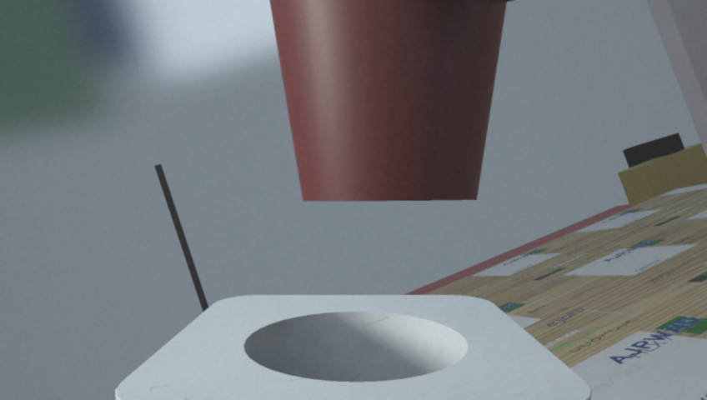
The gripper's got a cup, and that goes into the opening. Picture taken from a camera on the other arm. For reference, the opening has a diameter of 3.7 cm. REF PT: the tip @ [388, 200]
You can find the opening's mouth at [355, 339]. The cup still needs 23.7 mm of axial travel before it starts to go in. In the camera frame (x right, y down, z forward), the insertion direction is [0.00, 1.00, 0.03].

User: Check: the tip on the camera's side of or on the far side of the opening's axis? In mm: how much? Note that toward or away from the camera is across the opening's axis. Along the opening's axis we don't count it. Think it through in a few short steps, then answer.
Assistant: Tip at [388, 200], opening at [355, 339]
Gap along the axis ≈ 23.7 mm
Pushed straight in, it lands at [388, 354]
Its miss has a component of 14.8 px towards the camera
Scale that way ≈ 1.99 px/mm
Offset = 14.8 / 1.99 = 7.4 mm
So: 7.4 mm to the camera's side

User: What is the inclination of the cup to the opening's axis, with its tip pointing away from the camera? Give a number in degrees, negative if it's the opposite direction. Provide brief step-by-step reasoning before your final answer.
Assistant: Tip at [388, 200]
20 mm back along its center line: [387, 69]
If it were straight, that would be at [389, 68]
The difference has a component of 0.8 px away from the camera
At about 1.53 px/mm, that's 0.8 / 1.53 = 0.5 mm
Its rear end leans asin(0.5 / 20) = 1° that way, so its tip points towards the camera
So: -1

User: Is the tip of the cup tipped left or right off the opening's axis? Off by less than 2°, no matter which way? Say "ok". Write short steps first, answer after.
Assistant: Tip at [388, 200]
20 mm back along its center line: [387, 69]
If it were straight, that would be at [389, 68]
The difference has a component of 1.3 px left
At about 6.61 px/mm, that's 1.3 / 6.61 = 0.2 mm
Its rear end leans asin(0.2 / 20) = 1° that way, so its tip points right
So: ok
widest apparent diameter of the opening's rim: 223 px
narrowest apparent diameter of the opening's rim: 70 px
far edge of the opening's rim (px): [358, 311]
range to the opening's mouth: 8.8 cm
